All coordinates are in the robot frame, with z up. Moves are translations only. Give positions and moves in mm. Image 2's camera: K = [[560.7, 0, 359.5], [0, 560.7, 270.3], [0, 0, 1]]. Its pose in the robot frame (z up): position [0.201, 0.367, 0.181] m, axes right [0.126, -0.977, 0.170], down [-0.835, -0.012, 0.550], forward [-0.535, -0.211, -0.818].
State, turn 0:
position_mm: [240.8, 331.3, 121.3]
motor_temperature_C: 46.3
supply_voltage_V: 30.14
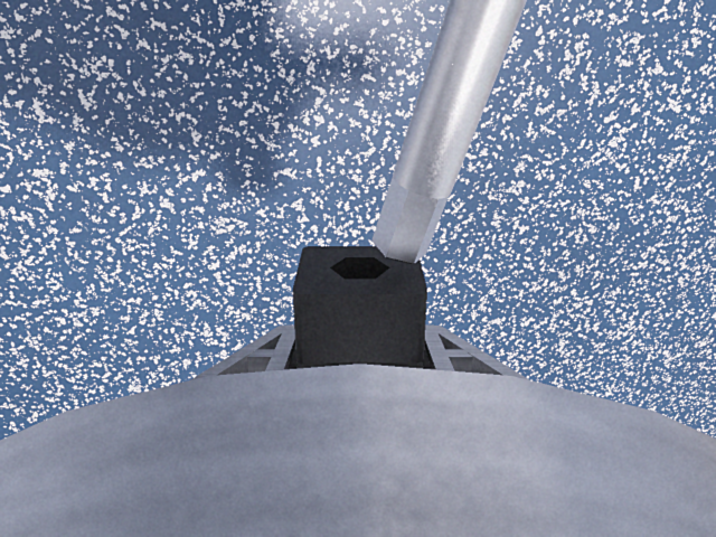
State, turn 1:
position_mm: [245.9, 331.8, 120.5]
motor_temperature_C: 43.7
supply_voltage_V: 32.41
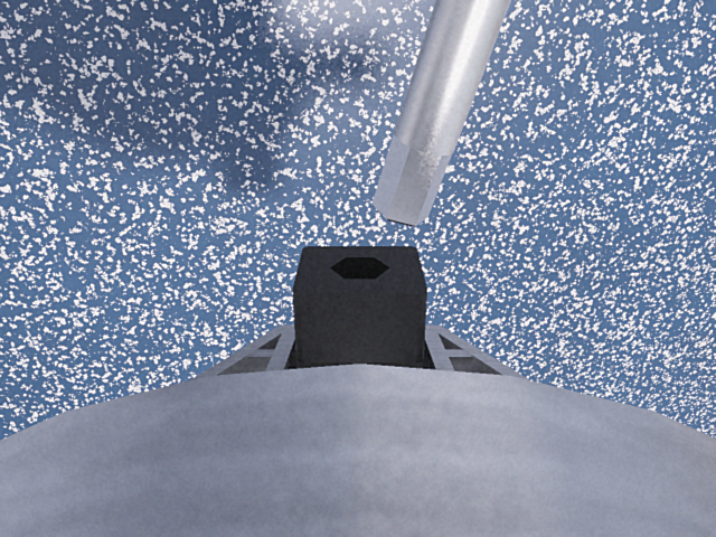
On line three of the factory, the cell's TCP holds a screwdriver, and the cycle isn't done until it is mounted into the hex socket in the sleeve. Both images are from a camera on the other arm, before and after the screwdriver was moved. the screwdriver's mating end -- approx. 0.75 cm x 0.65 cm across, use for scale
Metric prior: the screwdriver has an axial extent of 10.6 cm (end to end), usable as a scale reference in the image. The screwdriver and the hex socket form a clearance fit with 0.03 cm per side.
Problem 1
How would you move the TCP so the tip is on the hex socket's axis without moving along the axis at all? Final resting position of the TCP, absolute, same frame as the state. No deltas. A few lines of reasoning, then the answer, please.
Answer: Now at [245.9, 331.8, 120.5]
Move by [-0.6, 4.9, -0.9]
x: 245.9 - 0.6 = 245.3
y: 331.8 + 4.9 = 336.7
z: 120.5 - 0.9 = 119.6
Answer: [245.3, 336.7, 119.6]
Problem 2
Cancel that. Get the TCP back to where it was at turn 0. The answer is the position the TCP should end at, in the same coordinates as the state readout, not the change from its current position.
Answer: [240.8, 331.3, 121.3]
